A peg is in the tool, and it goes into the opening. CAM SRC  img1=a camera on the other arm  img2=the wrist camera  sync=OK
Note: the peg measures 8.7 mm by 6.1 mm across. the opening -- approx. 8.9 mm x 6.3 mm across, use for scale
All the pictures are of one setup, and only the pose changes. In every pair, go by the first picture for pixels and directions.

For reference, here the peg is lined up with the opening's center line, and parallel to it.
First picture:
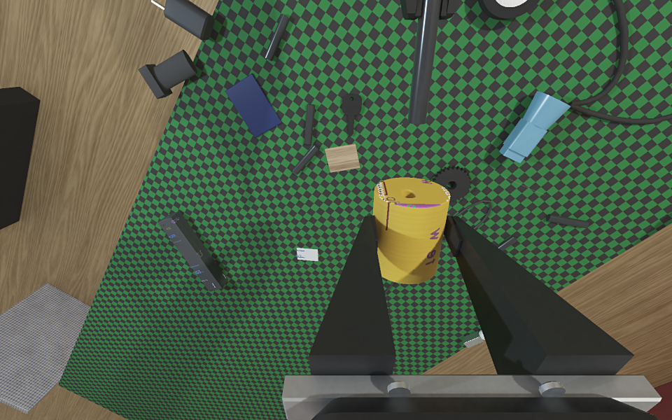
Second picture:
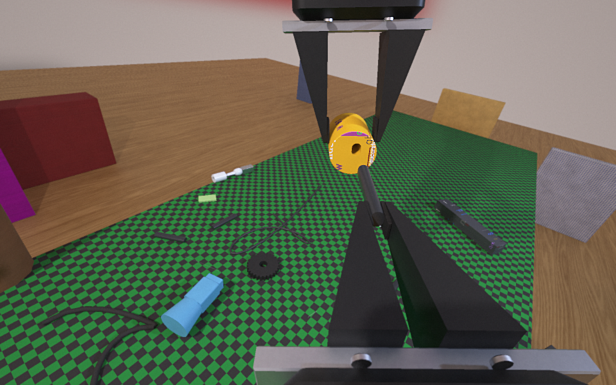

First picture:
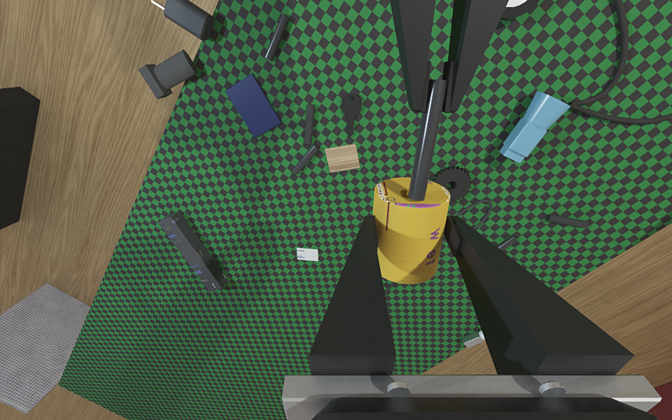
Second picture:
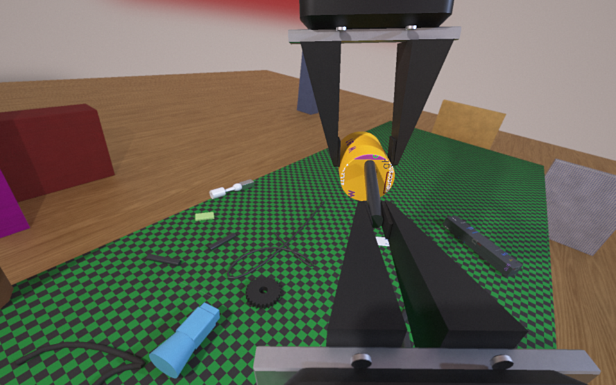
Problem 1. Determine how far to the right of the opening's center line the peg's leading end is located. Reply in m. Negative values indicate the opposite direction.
0.003
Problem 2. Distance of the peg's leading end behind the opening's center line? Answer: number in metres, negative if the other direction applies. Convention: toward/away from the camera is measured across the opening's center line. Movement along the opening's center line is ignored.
-0.005
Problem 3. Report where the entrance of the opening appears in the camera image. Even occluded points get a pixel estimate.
(408, 193)

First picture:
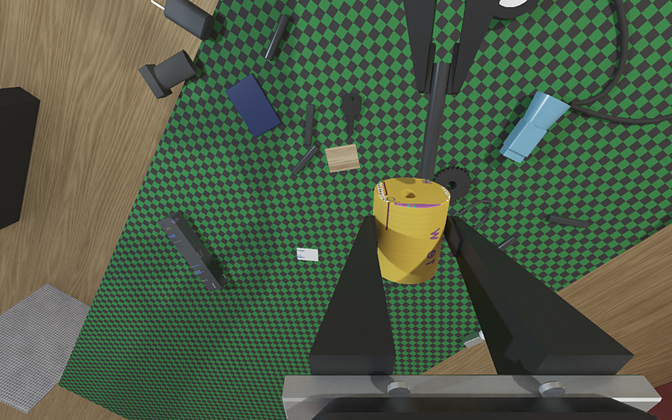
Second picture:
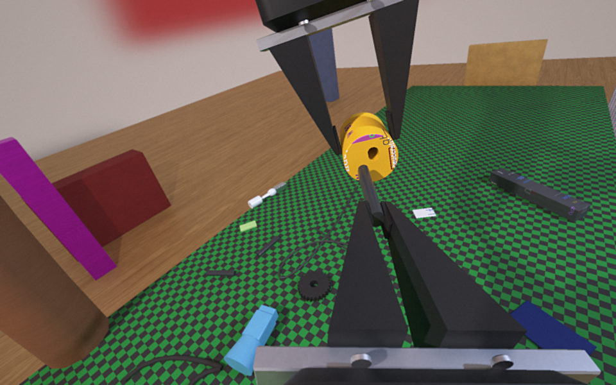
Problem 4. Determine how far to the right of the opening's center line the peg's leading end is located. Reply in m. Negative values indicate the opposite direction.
0.006
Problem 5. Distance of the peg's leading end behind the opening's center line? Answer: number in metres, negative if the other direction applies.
0.008
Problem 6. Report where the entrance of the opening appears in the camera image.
(408, 193)

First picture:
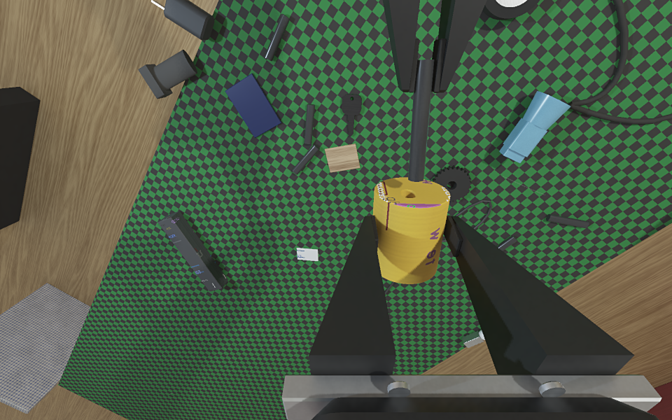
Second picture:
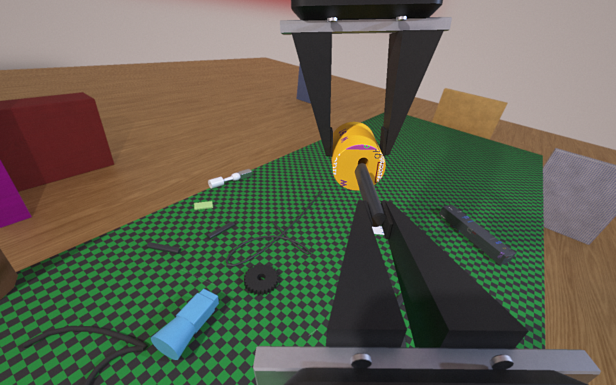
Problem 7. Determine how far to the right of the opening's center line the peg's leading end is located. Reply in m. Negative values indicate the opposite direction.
0.002
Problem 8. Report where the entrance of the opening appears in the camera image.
(408, 193)

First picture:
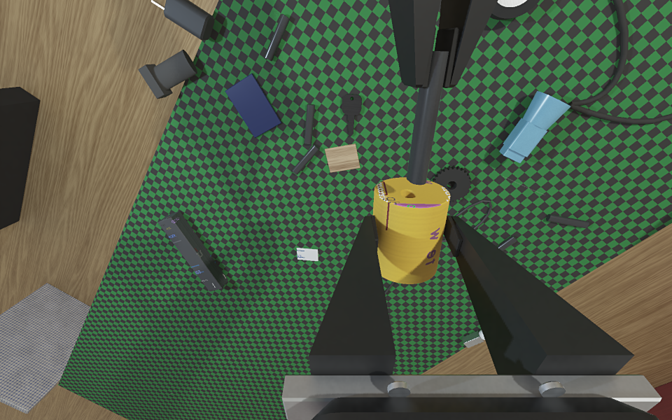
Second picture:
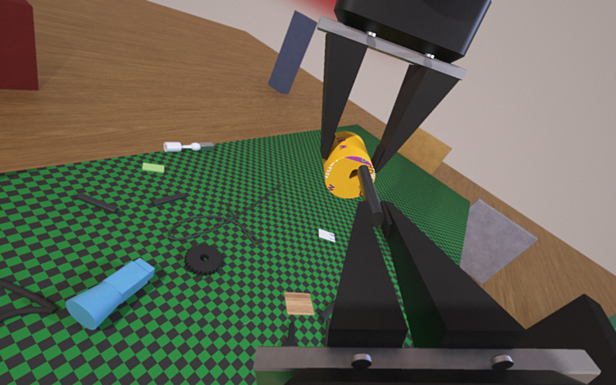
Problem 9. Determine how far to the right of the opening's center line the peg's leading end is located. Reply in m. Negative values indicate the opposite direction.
0.002
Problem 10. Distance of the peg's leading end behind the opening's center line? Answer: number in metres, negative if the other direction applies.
-0.008
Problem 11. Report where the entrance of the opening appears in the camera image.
(408, 193)
